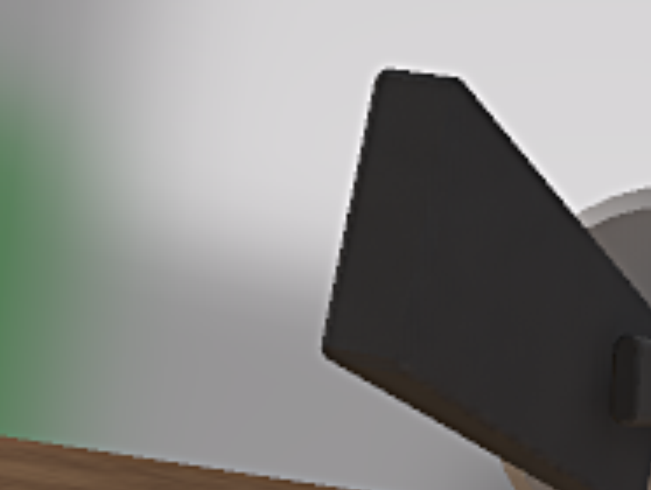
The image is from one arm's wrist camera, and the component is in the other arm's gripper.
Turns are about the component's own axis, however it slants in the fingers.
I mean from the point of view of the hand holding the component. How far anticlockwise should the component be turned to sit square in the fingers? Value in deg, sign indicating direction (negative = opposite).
-7

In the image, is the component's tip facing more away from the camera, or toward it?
Toward

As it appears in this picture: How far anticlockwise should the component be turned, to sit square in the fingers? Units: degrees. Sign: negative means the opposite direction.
7
